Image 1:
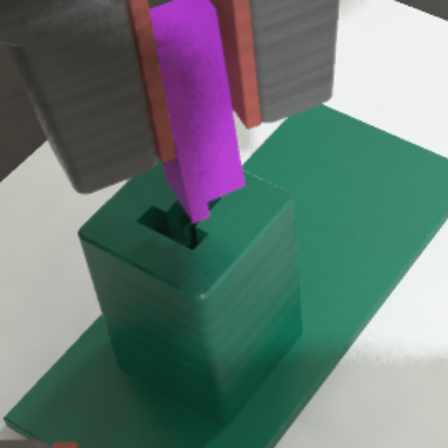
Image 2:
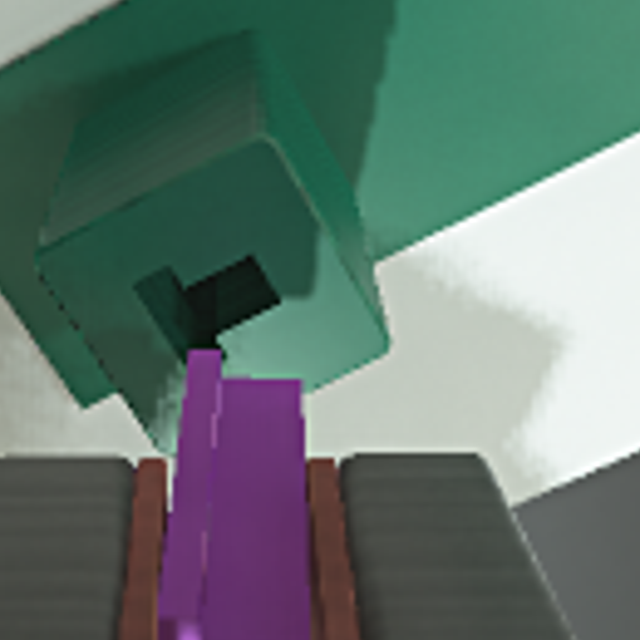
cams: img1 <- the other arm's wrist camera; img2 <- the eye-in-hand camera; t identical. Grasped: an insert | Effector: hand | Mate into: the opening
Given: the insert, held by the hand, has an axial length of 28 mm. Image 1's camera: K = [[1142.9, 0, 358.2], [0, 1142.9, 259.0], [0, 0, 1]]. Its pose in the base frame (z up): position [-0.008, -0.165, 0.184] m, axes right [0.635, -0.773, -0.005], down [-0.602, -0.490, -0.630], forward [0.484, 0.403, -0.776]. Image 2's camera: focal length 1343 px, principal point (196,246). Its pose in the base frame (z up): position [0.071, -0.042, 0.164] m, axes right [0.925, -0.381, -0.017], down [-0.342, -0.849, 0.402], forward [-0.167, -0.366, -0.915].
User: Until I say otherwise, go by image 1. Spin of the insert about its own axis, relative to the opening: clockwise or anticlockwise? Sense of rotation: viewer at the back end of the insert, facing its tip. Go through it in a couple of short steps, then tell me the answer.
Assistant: Across its tip, its midline runs from (179,201) to (238,175)
Matched to the opening, that would run from (189,210) to (228,167)
So it's rolled about 29° clockwise
Answer: clockwise

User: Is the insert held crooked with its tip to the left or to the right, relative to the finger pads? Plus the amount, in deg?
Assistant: right, 2°

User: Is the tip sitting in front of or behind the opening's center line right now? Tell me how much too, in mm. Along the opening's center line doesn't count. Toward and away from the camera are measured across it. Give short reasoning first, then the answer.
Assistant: Image 1: tip at (209,188), opening at (186,212)
Image 2: tip at (246,399), opening at (214,305)
Let g be the gap along the axis, d the offset away from image 1's camera, and s the offset to the right in image 1
s ≈ 3.4 mm
In image 1 it looks 2.5 mm out along the axis: 0.67 g + 0.74 d - 0.01 s = 2.5
In image 2 it looks 6.8 mm out along the axis: 0.44 g - 0.86 d + 0.24 s = 6.8
Solving: g = 7.3 mm, d = -3.2 mm
Answer: in front, 3.2 mm
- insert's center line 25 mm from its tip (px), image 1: (178,38)
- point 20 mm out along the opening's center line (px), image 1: (165,100)
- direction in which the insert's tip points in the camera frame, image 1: [0.03, 0.60, 0.80]
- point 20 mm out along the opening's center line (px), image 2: (212,446)
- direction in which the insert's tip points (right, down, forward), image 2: [0.06, -0.42, 0.90]
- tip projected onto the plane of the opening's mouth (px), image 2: (244,352)
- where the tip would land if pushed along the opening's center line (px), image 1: (215,226)
